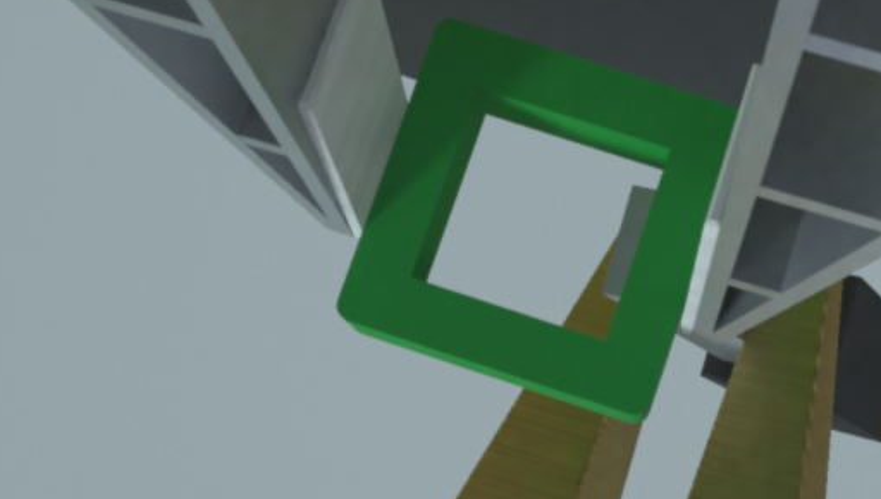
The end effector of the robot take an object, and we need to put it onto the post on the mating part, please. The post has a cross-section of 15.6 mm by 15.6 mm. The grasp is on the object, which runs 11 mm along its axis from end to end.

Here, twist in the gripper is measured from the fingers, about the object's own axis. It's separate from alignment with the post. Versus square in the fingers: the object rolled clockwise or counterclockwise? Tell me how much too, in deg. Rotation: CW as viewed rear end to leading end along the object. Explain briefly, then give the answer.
Across its leading end, its midline runs from [400, 185] to [693, 280]
Square in the fingers, that would run from [398, 189] to [695, 276]
So it's rolled about 2° clockwise
Answer: Clockwise, 2 degrees

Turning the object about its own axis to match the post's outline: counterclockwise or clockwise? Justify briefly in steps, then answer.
Across its leading end, its midline runs from [400, 185] to [693, 280]
Matched to the post, that would run from [398, 189] to [695, 276]
So it's rolled about 2° clockwise
Answer: Counterclockwise

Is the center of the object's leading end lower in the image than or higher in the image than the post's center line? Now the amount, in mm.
Lower, 1.0 mm

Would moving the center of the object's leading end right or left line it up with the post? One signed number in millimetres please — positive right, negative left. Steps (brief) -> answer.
Leading end at [545, 232], post at [667, 249]
Gap along the axis ≈ 17.7 mm
Pushed straight on, it lands at [598, 264]
Its miss has a component of 69.6 px left
Scale that way ≈ 6.88 px/mm
Offset = 69.6 / 6.88 = 10.1 mm
Answer: 10.1

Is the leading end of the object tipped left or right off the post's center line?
Left

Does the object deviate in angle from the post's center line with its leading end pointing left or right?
Left
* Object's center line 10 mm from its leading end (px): [541, 213]
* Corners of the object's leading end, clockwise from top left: [450, 44], [741, 135], [644, 428], [348, 330]
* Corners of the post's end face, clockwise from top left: [632, 184], [736, 205], [704, 317], [601, 292]
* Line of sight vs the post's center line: 24 degrees
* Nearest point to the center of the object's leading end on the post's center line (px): [619, 216]
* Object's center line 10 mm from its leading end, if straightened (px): [511, 212]
